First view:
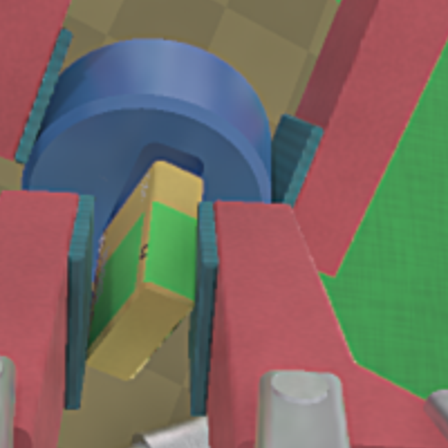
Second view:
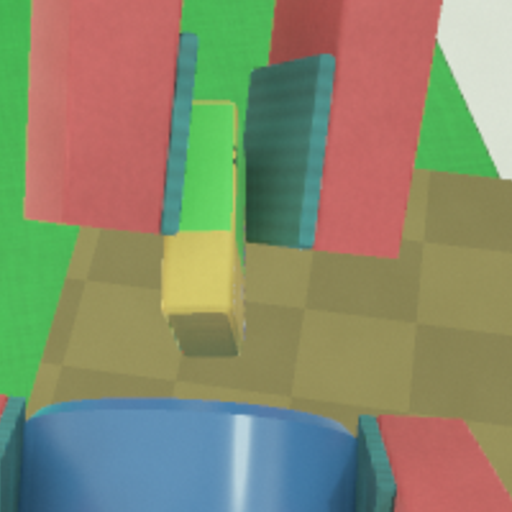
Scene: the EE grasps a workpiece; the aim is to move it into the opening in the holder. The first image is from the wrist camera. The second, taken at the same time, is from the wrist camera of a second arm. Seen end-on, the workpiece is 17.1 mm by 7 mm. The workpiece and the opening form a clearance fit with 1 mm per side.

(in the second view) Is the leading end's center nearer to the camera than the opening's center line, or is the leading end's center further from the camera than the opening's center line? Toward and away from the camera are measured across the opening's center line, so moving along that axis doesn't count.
Nearer
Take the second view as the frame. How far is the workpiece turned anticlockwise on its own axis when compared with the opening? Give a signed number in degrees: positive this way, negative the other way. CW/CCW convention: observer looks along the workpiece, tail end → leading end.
-6.8
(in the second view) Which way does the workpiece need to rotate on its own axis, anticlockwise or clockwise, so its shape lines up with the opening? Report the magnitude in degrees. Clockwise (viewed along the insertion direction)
Anticlockwise, 6.8°
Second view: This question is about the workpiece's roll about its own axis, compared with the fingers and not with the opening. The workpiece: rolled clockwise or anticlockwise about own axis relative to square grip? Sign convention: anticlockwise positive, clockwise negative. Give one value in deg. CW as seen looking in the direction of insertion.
-25.8
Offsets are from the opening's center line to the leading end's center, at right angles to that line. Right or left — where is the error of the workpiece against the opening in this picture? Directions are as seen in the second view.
Right
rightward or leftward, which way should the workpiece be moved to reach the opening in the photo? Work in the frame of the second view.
leftward
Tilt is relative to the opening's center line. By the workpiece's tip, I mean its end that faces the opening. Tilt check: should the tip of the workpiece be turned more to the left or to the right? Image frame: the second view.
left
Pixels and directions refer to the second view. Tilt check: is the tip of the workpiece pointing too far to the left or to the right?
right
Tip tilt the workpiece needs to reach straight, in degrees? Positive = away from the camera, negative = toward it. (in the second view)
+4.4°
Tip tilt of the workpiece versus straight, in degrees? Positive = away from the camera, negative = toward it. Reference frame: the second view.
-4.4°
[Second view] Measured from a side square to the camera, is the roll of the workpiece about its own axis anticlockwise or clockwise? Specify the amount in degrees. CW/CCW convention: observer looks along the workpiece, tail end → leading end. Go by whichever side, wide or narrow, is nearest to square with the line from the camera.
Clockwise, 6.0°
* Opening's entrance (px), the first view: (152, 201)
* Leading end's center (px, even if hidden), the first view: (150, 209)
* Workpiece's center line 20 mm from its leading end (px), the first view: (137, 322)
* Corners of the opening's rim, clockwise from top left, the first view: (147, 138), (209, 161), (156, 258), (98, 238)
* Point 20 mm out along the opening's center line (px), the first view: (140, 296)
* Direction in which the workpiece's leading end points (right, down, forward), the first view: [0.09, -0.69, 0.71]
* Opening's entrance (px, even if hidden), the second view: (185, 421)
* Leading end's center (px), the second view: (204, 336)
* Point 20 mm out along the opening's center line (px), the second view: (195, 238)
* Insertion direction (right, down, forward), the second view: [-0.05, 0.99, -0.13]
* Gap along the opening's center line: 8.3 mm
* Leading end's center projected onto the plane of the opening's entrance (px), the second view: (200, 415)
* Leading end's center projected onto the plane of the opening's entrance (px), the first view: (155, 172)
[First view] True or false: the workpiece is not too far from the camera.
True
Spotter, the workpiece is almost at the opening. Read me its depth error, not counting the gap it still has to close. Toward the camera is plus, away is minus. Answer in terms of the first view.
+5.0 mm
